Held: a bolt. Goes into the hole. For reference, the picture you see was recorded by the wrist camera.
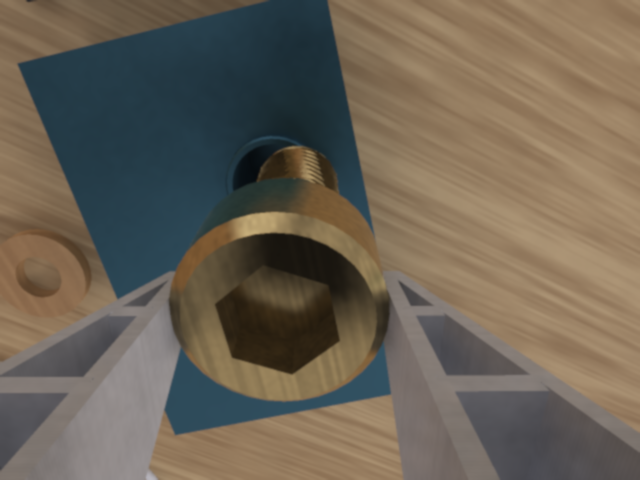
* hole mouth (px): (274, 185)
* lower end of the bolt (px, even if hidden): (298, 183)
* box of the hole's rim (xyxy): [232, 144, 315, 224]
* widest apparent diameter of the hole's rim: 84 px
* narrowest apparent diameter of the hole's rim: 80 px
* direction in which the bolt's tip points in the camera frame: [0.00, -0.41, 0.91]

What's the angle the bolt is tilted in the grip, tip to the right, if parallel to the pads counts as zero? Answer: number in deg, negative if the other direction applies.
0.9

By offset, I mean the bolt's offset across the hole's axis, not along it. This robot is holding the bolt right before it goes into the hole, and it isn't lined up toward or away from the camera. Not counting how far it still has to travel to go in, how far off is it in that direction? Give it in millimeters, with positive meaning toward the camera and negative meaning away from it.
+1.9 mm

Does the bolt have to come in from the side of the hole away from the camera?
No

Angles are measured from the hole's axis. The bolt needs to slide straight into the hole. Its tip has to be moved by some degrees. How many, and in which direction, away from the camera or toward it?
2.2 degrees, away from the camera.

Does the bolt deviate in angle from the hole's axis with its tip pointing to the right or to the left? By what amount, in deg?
0.4° right
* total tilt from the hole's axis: 2.2°
